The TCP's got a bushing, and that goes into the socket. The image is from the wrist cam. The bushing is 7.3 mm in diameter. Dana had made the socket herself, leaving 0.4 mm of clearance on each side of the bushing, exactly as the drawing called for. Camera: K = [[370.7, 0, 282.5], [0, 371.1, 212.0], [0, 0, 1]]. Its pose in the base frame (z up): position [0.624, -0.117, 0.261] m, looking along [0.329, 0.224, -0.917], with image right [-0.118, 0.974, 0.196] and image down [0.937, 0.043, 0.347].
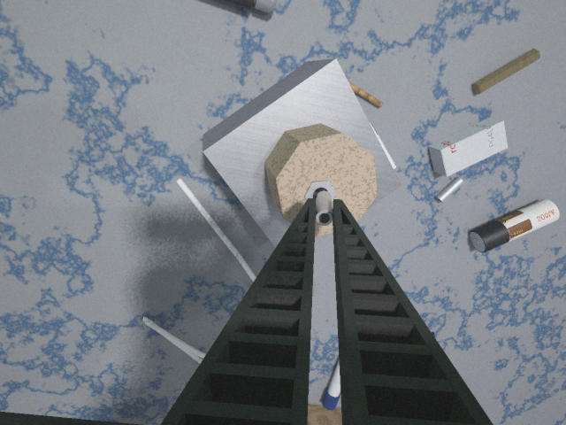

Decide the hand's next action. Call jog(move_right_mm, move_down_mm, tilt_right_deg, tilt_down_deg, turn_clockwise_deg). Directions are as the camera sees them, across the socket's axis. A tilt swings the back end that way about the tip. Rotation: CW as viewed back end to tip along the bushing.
jog(-0.3, 0.0, 17, -3, 0)
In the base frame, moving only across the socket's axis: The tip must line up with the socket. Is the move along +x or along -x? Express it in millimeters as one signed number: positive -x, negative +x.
0.0
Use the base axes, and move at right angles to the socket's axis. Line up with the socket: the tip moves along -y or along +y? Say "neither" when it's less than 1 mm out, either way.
neither
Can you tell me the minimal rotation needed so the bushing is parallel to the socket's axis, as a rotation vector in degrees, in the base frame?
[-16, -5, 0]
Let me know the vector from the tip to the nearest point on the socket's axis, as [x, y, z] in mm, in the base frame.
[0.0, -0.3, 0.0]
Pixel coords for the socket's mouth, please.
[320, 195]
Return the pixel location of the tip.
[324, 198]
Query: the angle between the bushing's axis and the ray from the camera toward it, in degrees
22 degrees
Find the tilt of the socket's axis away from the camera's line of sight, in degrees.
25 degrees
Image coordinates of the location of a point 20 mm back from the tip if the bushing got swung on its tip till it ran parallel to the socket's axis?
[338, 212]
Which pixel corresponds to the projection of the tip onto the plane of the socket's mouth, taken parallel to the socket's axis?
[321, 195]
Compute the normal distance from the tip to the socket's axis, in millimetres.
0.3 mm
